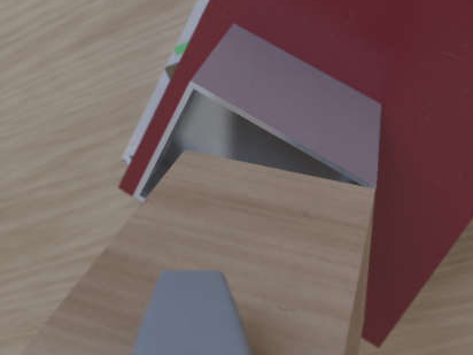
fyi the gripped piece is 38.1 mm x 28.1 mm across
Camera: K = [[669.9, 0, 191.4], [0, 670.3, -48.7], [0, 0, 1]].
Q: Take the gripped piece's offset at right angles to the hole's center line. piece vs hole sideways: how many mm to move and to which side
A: 7.4 mm, left

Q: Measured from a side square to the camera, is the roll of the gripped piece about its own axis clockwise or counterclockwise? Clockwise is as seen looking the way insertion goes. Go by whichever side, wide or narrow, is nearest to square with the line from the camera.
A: counterclockwise

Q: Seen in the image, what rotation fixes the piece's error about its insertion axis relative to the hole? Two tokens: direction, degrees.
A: clockwise 24

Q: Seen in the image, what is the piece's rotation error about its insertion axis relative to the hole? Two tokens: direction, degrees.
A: anticlockwise 24

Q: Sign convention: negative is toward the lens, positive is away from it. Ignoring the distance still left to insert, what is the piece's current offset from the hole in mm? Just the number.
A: 1.9

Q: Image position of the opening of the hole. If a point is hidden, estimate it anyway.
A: (247, 192)

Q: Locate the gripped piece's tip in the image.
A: (272, 231)

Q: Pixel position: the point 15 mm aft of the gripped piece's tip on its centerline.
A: (252, 277)

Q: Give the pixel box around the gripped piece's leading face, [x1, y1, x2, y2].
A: [184, 151, 372, 316]

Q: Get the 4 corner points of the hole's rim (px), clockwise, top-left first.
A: (193, 88), (367, 188), (299, 293), (139, 195)

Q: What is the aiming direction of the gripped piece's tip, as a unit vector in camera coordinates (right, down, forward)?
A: [0.35, -0.17, 0.92]

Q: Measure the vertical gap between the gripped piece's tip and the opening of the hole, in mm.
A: 6.4

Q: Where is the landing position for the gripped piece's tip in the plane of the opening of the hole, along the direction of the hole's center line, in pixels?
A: (277, 213)
